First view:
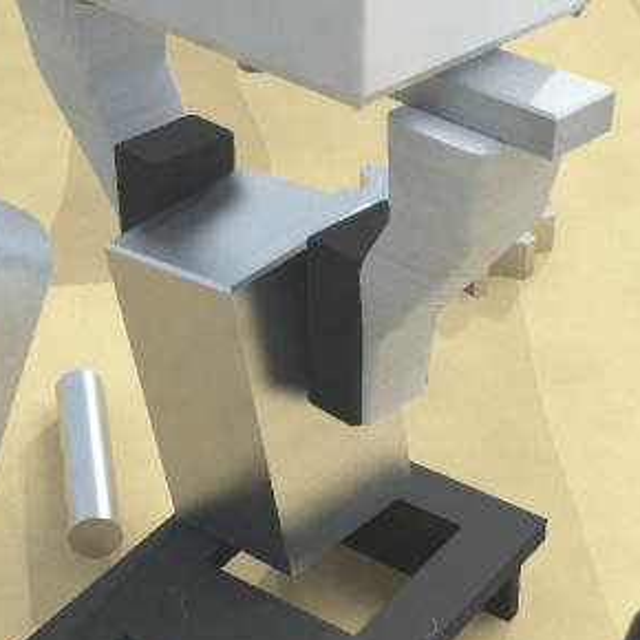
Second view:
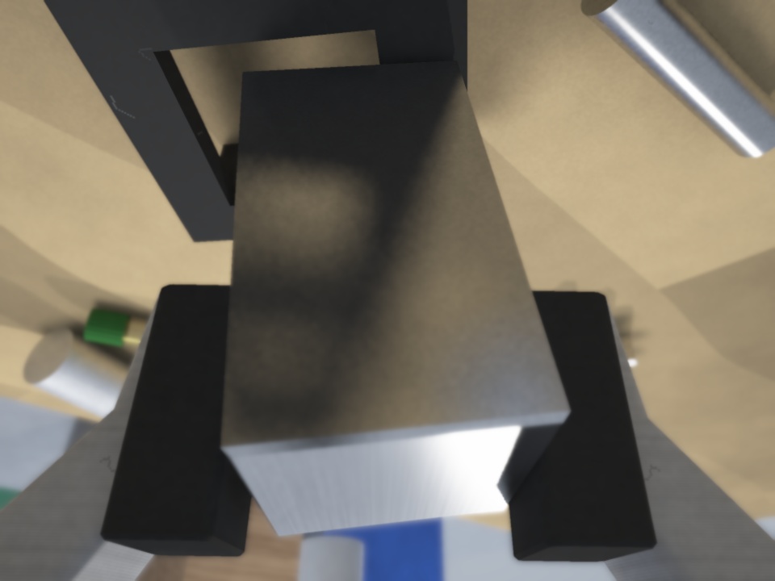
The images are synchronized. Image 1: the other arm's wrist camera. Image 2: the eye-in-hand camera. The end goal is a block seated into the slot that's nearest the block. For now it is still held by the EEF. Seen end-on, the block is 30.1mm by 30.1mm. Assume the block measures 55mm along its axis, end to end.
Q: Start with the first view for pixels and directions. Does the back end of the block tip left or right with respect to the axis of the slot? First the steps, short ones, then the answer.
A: Tip at [294, 504]
50 mm back along its center line: [241, 251]
If it were straight, that would be at [275, 261]
The difference has a component of 33.6 px left
At about 6.42 px/mm, that's 33.6 / 6.42 = 5.2 mm
Its back end leans asin(5.2 / 50) = 6° that way, so its tip points right
Answer: left

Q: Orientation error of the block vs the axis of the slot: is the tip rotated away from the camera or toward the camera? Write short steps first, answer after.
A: Tip at [294, 504]
50 mm back along its center line: [241, 251]
If it were straight, that would be at [275, 261]
The difference has a component of 15.2 px away from the camera
At about 3.5 px/mm, that's 15.2 / 3.5 = 4.3 mm
Its back end leans asin(4.3 / 50) = 5° that way, so its tip points toward the camera
Answer: toward

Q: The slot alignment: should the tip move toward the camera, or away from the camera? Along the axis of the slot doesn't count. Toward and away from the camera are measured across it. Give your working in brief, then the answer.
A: The first view: tip at [294, 504], slot at [333, 543]
The second view: tip at [354, 147], slot at [290, 131]
Let g be the gap along the axis, d the offset away from the first view's camera, and s the offset to the right in the first view
s ≈ -6.5 mm
In the first view it looks 7.3 mm out along the axis: 0.73 g + 0.68 d + 0.01 s = 7.3
In the second view it looks 10.4 mm across the axis (right is positive): 0.88 d - 0.47 s = 10.4
Solving: g = 2.3 mm, d = 8.3 mm
Answer: toward

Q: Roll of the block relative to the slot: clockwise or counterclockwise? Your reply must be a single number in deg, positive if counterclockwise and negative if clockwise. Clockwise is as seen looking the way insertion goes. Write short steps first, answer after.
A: Across its tip, its midline runs from [235, 547] to [349, 464]
Matched to the slot, that would run from [243, 550] to [341, 461]
So it's rolled about 8° clockwise
Answer: -8

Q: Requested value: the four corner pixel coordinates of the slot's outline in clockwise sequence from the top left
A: [204, 560], [315, 461], [462, 526], [354, 635]

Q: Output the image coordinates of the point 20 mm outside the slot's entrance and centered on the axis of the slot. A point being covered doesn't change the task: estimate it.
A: [329, 454]

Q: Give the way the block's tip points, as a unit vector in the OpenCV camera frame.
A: [0.17, 0.76, 0.63]

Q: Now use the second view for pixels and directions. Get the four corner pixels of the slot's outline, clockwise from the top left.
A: [153, 51], [374, 29], [398, 194], [229, 206]

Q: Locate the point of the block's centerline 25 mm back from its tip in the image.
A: [369, 268]

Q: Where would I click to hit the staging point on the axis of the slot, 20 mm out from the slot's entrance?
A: [274, 224]

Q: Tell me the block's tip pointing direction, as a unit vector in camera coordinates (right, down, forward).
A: [-0.11, -0.81, 0.58]

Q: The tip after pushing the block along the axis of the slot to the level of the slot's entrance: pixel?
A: [355, 137]

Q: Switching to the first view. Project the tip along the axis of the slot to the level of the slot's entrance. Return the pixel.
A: [294, 514]

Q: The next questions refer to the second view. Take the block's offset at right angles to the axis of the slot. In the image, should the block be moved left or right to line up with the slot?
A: Left
